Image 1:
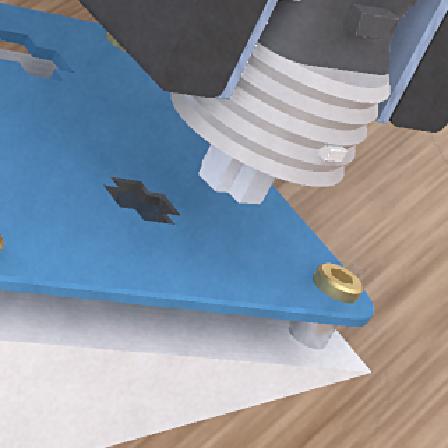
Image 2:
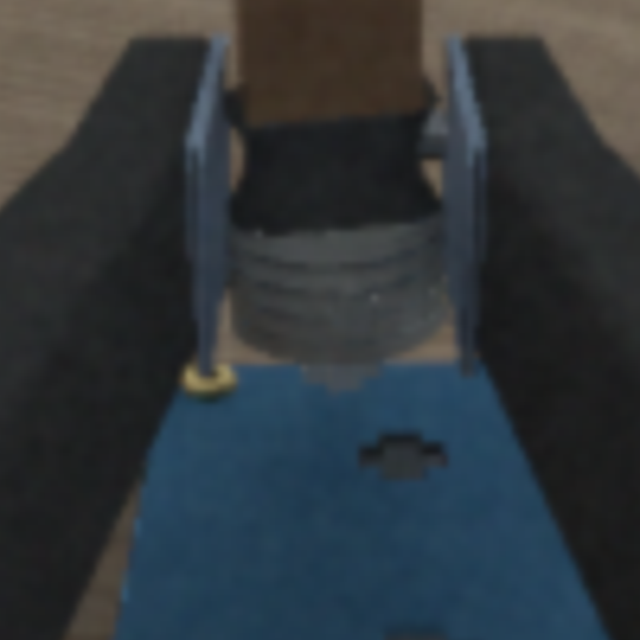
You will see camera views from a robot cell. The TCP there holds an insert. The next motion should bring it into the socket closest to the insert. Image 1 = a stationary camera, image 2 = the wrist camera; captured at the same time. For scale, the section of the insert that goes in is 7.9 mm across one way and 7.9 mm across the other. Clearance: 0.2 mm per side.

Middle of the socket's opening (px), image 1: (142, 200)
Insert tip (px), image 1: (230, 184)
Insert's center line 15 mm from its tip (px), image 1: (289, 74)
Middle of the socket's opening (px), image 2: (402, 455)
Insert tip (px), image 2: (341, 373)
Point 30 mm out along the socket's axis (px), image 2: (398, 191)
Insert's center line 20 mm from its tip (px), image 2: (333, 199)
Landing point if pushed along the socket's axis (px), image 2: (342, 428)
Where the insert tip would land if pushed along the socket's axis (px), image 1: (204, 233)
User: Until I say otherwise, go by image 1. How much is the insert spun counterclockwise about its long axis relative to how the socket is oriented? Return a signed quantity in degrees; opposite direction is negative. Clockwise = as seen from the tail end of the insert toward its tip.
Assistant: +8
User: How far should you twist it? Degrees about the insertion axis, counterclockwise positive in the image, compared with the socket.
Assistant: -8
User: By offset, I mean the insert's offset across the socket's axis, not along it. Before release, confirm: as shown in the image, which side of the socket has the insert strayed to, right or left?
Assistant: Right
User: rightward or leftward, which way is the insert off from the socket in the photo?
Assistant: rightward
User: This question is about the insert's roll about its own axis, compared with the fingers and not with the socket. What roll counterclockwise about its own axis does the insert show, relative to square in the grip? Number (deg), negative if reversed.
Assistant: +8
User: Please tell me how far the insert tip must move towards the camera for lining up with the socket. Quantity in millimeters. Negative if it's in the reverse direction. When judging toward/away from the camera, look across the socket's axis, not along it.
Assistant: -0.1
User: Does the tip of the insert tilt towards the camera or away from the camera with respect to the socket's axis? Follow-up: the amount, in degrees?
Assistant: 0°
